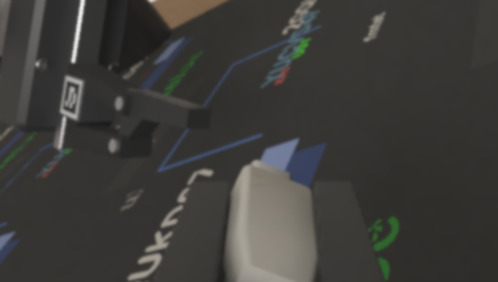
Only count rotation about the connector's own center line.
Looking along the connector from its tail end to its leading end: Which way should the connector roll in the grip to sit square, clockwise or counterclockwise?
counterclockwise
